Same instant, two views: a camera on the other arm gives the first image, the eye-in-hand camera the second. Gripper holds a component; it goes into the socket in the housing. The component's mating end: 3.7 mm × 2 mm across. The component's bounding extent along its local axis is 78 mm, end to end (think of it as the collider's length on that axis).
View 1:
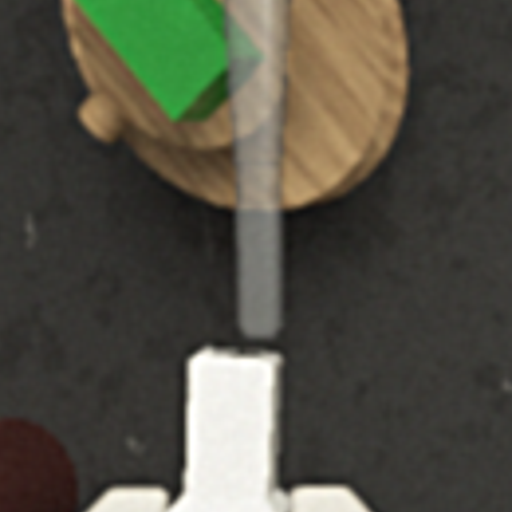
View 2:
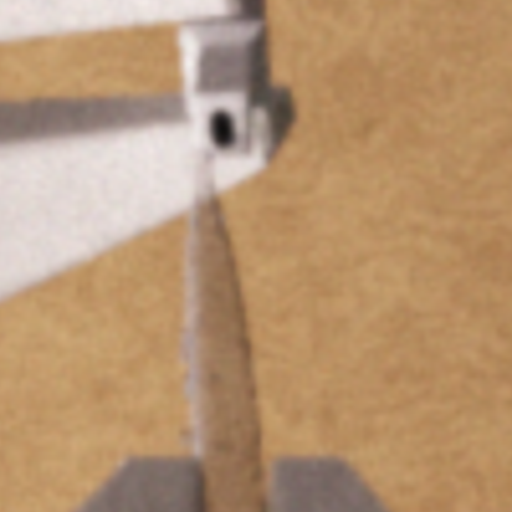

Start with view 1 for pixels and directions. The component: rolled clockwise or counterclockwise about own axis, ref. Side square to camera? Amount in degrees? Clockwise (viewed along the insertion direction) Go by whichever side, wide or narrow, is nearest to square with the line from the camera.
Hard to tell from this view: somewhere between 34.0 degrees clockwise and 8.0 degrees counterclockwise. I'd look again from closer, or from another side.
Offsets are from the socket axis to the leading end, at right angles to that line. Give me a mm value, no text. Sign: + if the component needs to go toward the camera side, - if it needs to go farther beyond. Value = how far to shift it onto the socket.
-2
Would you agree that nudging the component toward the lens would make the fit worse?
Yes
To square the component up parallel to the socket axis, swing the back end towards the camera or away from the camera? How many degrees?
Towards, 5.2 degrees
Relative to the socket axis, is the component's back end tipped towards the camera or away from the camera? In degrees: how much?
Away, 5.2 degrees
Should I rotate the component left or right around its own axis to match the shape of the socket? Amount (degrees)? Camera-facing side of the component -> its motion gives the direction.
Hard to tell from this view: probably between 0.0 degrees and 31.0 degrees right. I'd look again from closer, or from another side.
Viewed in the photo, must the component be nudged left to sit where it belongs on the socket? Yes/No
Yes
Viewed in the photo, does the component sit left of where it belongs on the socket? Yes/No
No
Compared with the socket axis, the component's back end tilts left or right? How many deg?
Left, 2.9 degrees
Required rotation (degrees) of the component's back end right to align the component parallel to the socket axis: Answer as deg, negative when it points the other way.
2.9
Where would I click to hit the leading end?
(260, 336)
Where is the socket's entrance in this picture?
(236, 355)
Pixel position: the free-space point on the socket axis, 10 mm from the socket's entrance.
(241, 236)
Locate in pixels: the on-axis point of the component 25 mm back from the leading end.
(257, 25)
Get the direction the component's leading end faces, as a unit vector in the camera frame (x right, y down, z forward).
[0.00, 0.98, 0.19]
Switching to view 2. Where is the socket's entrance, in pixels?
(222, 129)
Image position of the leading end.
(200, 162)
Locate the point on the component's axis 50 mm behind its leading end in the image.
(225, 421)
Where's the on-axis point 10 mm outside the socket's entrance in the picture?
(218, 177)
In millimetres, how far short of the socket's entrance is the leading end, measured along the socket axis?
2 mm
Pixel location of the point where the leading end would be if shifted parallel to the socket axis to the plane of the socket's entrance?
(201, 152)
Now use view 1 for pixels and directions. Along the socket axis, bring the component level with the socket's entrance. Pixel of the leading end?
(259, 361)
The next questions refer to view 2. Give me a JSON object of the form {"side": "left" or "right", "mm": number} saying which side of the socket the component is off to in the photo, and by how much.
{"side": "left", "mm": 2}
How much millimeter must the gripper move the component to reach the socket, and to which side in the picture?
2 mm to the right
